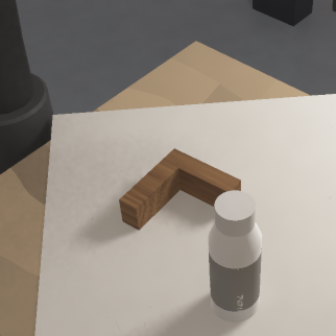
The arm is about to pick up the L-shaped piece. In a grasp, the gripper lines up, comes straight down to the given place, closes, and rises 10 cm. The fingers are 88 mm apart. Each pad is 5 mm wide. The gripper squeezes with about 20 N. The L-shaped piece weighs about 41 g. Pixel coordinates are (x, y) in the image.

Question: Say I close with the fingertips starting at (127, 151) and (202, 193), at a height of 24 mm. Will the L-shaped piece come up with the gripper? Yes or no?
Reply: Yes
